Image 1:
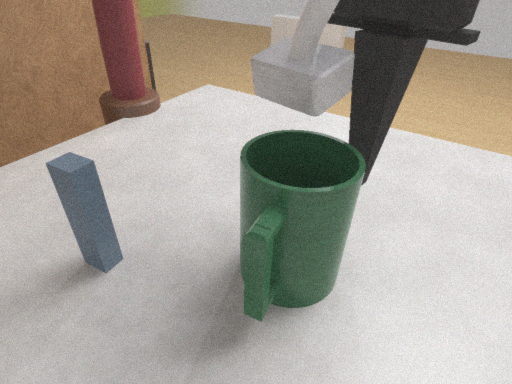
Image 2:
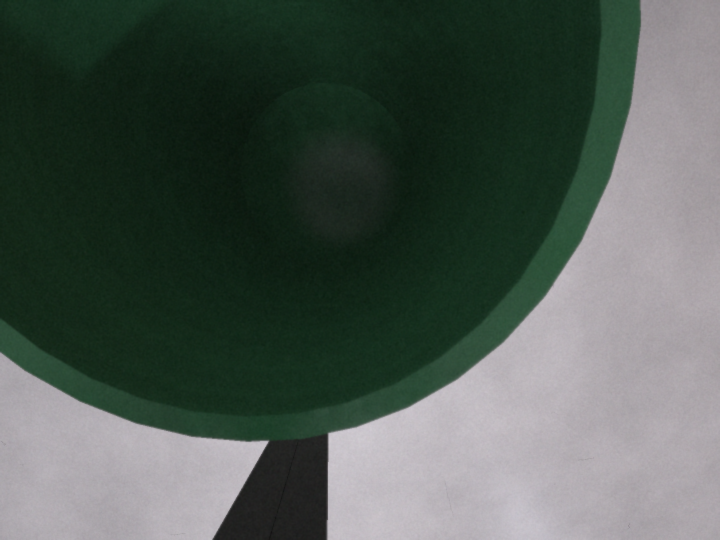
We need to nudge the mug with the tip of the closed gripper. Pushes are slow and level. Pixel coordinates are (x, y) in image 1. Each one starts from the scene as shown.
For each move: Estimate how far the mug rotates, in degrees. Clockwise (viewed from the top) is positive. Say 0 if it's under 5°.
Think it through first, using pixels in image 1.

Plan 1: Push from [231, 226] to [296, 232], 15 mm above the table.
Center of mass: [290, 230]
Looking along the push, its line passes 30 mm left of the center of mass.
Pushing on the left turns it clockwise.
Answer: 47

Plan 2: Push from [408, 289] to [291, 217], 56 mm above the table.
Center of mass: [290, 230]
Looking along the push, its line passes 1 mm left of the center of mass.
That leaves almost no lever to turn it.
Answer: 0
